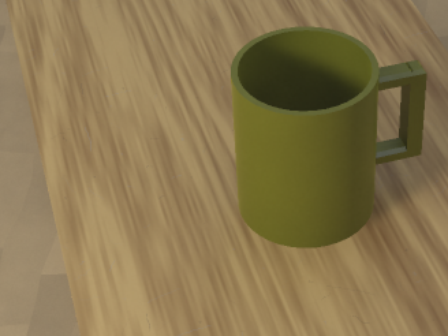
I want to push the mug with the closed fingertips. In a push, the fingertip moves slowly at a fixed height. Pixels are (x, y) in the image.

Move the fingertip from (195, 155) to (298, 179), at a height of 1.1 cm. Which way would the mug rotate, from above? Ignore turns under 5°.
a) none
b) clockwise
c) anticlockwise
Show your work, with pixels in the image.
In the image, it goes mostly right.
The center of mass is at (316, 143). Projected to the push's height, it's at (316, 182).
The push's line passes through the center of mass.
Pushing right, through the center of mass, slides it with almost no turn.
Answer: a
